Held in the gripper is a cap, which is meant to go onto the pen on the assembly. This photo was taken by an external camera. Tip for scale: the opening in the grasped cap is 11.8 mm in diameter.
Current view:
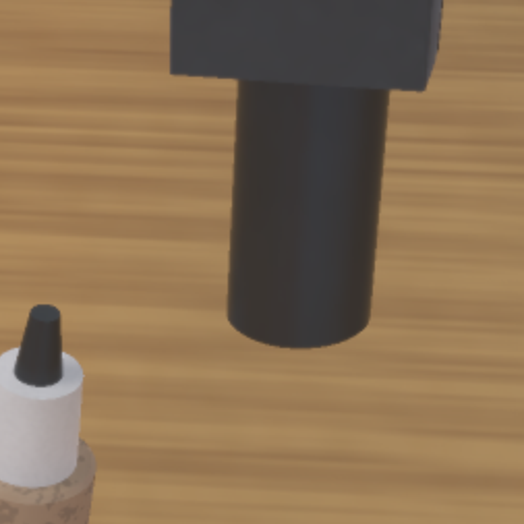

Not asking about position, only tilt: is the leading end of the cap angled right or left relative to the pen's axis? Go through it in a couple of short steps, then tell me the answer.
Leading end at [297, 315]
20 mm back along its center line: [309, 136]
If it were straight, that would be at [332, 147]
The difference has a component of 22.9 px left
At about 10.41 px/mm, that's 22.9 / 10.41 = 2.2 mm
Its rear end leans asin(2.2 / 20) = 6° that way, so its leading end points right
So: right

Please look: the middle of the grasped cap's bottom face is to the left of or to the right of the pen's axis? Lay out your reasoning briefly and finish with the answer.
Leading end at [297, 315], pen at [45, 312]
Gap along the axis ≈ 6.5 mm
Pushed straight on, it lands at [287, 366]
Its miss has a component of 247.6 px right
Scale that way ≈ 9.48 px/mm
Offset = 247.6 / 9.48 = 26.1 mm
So: right

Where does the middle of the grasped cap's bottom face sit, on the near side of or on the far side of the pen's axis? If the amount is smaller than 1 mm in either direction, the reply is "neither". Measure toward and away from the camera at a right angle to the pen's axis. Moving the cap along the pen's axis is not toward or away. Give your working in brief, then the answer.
Leading end at [297, 315], pen at [45, 312]
Gap along the axis ≈ 6.5 mm
Pushed straight on, it lands at [287, 366]
Its miss has a component of 20.7 px to the near side
Scale that way ≈ 5.4 px/mm
Offset = 20.7 / 5.4 = 3.8 mm
So: near side

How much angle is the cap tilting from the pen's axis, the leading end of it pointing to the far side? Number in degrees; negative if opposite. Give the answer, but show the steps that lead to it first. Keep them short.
If it were straight, the cap would be seen about 56° from end-on
It's seen about 61° from end-on
Its rear end leans 61 - 56 = 5° to the far side, so its leading end points to the near side
So: -5

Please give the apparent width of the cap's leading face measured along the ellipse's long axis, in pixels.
143

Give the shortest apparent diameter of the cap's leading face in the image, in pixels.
67

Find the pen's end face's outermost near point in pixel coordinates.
[43, 321]

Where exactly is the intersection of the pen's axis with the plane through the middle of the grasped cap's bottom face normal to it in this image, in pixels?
[51, 262]

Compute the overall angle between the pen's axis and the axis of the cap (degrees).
8
